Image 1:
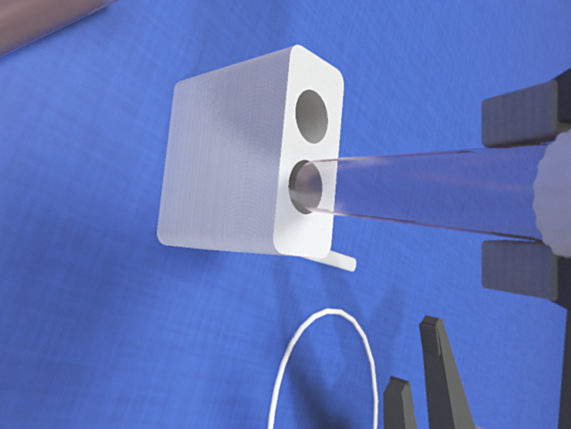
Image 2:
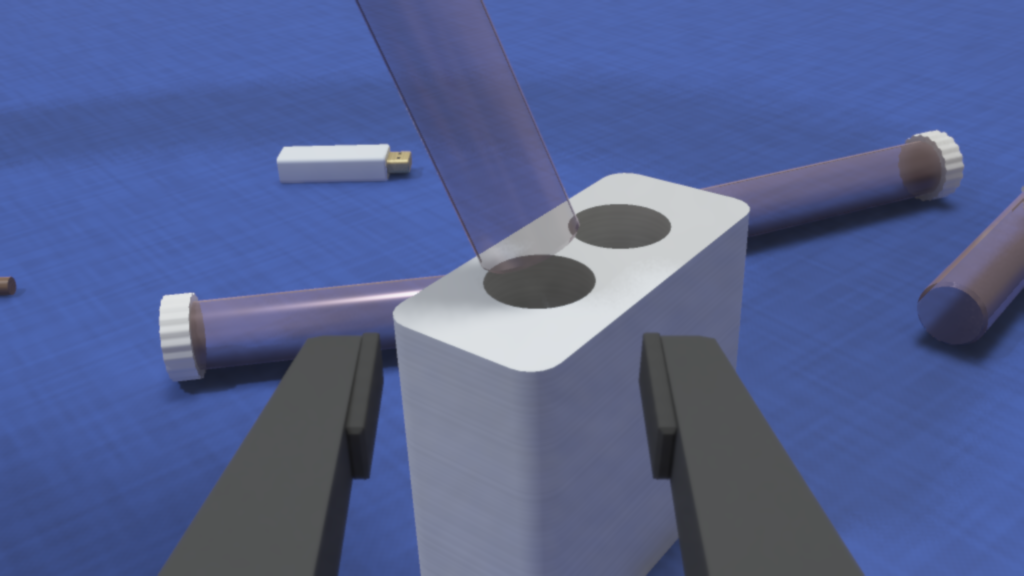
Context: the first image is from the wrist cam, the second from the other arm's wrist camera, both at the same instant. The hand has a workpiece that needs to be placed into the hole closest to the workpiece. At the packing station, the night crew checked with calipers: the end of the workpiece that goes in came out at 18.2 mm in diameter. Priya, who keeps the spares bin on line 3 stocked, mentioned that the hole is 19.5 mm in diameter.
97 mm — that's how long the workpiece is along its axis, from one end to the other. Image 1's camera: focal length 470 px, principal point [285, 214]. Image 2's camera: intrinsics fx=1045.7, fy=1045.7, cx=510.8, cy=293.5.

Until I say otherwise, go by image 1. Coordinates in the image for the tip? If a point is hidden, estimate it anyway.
[317, 185]

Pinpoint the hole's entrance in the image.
[306, 187]

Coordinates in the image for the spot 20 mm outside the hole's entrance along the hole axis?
[353, 184]

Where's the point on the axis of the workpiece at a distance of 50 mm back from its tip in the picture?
[416, 189]

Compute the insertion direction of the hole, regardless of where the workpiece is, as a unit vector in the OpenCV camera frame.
[-0.75, 0.00, 0.66]

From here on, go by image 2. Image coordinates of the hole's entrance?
[539, 280]

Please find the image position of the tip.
[532, 248]

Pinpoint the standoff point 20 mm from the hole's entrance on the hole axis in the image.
[536, 173]

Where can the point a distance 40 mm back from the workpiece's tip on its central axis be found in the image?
[432, 29]

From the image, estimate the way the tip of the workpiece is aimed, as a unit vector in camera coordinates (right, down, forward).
[0.40, 0.85, 0.34]

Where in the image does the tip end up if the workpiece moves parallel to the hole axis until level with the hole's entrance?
[533, 278]

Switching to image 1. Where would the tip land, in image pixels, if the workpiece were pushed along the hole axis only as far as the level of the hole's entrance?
[303, 186]

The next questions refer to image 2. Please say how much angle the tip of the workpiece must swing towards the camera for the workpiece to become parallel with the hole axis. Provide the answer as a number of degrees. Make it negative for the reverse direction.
-8

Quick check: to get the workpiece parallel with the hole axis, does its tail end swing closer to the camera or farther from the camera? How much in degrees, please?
Closer, 8 deg

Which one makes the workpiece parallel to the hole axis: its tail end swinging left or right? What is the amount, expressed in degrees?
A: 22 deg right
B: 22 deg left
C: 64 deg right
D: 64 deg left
A
